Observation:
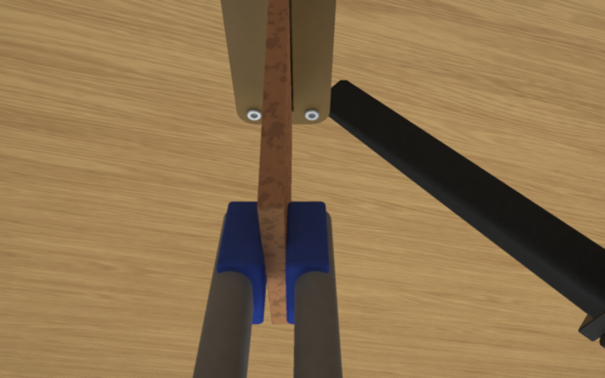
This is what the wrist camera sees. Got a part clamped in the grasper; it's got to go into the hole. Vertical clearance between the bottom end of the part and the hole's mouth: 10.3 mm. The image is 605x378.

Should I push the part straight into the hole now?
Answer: Yes. It's lined up and straight, so push it straight in.
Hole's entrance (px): (283, 44)
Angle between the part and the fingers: 20.7°
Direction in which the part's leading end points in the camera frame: [0.00, -0.82, 0.57]
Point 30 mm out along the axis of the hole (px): (280, 128)
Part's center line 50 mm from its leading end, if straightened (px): (277, 238)
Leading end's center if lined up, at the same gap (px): (282, 71)
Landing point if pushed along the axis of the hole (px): (283, 44)
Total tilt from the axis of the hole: 0.2°
